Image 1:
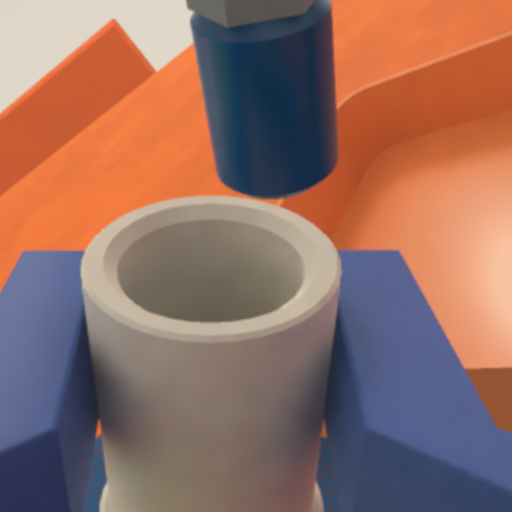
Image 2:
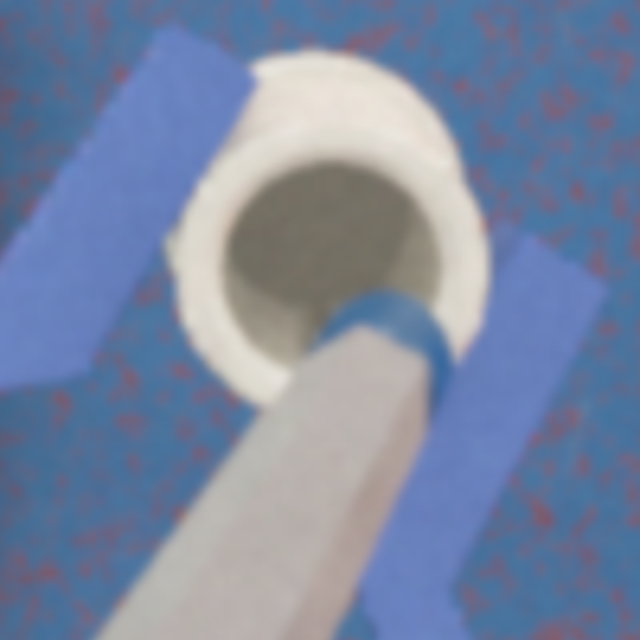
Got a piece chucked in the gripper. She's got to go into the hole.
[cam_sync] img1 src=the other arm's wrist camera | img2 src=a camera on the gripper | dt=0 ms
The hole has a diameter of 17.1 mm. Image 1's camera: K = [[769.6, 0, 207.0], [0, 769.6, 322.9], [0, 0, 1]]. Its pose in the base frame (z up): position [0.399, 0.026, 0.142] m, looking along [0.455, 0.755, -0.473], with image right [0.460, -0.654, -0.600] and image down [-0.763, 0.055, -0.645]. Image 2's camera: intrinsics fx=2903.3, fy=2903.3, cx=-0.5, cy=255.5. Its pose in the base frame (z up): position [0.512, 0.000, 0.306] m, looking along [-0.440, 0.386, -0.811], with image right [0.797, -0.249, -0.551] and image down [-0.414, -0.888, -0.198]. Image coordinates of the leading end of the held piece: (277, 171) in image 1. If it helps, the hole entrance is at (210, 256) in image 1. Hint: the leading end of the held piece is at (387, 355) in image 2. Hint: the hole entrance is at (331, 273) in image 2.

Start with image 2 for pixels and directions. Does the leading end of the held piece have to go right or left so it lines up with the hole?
left
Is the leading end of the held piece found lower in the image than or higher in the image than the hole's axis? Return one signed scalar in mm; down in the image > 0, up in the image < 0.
4.4
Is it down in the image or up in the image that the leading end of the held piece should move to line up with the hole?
up
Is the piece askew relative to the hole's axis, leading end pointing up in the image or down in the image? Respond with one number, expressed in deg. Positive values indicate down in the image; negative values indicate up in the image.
-1
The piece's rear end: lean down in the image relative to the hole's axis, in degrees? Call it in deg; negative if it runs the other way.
1
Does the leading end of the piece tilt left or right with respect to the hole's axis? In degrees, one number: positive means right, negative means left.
10
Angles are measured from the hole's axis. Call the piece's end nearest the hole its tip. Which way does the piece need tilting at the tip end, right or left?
Left
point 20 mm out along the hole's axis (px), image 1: (210, 30)
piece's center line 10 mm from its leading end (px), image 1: (264, 52)
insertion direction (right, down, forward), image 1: [0.00, 0.79, 0.62]
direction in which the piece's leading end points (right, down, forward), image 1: [0.16, 0.71, 0.69]
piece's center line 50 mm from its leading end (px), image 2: (285, 529)
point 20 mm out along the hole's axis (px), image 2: (346, 321)
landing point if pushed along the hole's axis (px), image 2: (379, 331)
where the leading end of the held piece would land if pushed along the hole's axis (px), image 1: (272, 268)
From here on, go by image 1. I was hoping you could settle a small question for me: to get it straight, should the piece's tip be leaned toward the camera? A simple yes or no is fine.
Yes
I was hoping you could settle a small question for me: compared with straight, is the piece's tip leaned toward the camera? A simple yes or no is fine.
No
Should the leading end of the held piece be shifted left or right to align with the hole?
left
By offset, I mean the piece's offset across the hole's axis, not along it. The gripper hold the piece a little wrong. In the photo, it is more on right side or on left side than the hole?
Right side
